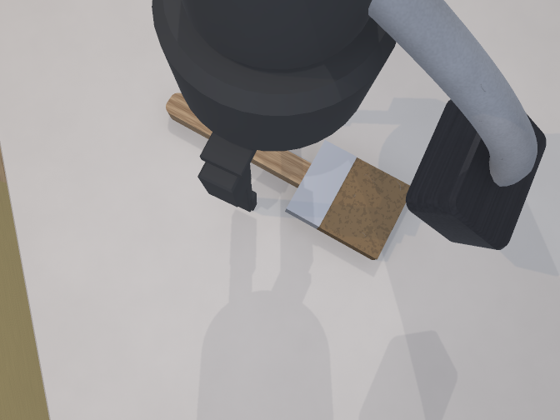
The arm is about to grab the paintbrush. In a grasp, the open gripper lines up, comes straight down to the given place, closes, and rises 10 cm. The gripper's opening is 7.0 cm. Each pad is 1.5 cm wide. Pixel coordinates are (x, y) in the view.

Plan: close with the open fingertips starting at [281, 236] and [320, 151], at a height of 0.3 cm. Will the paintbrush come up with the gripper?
No.
